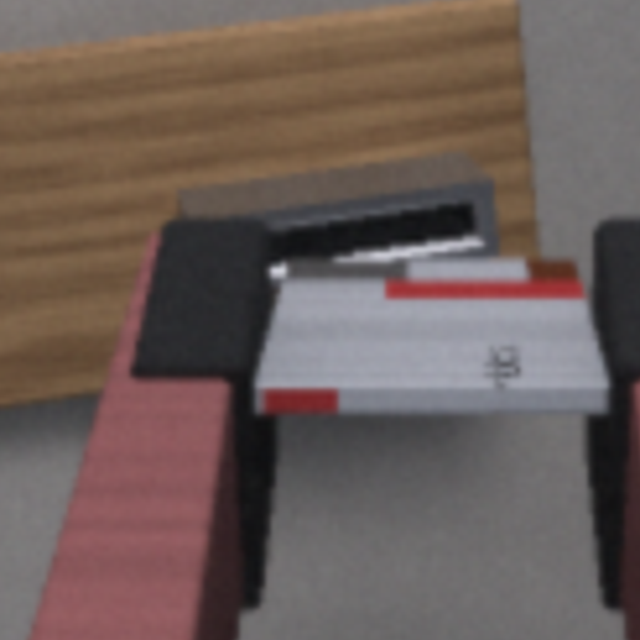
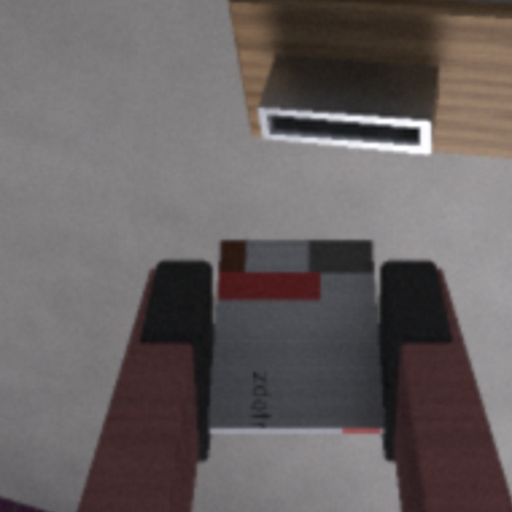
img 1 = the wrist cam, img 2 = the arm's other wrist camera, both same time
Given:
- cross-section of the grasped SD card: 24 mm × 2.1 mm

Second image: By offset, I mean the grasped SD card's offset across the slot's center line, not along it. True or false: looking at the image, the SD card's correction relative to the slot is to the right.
True

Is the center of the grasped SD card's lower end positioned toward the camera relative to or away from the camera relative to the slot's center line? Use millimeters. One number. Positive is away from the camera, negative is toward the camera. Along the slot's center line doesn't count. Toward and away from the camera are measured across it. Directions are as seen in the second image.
3.3

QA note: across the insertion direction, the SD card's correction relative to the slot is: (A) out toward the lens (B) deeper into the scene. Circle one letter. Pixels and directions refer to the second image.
A

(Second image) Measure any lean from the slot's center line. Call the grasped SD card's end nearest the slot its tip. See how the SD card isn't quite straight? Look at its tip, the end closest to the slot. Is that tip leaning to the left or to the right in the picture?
Left

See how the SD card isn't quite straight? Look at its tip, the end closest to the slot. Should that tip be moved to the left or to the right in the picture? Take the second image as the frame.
Right

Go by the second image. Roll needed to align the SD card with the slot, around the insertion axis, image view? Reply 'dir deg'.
ccw 5.2

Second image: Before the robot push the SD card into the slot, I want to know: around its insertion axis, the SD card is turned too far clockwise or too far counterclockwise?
Too far clockwise
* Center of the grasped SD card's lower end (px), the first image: (431, 271)
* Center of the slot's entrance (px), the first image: (346, 239)
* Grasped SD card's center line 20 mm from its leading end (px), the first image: (431, 345)
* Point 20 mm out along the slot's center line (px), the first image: (384, 296)
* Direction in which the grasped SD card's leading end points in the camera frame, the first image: [0.00, -0.12, 0.99]
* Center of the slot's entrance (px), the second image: (343, 130)
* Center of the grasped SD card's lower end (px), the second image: (296, 243)
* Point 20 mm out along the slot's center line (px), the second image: (322, 221)
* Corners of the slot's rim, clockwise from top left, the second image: (270, 117), (418, 129), (418, 144), (272, 131)
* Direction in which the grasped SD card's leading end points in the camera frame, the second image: [0.00, -0.73, 0.69]
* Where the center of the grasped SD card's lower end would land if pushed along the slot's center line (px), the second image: (323, 138)
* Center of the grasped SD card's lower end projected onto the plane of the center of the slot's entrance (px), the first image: (382, 208)

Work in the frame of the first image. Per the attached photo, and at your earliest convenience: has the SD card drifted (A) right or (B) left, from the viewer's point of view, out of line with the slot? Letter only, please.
A
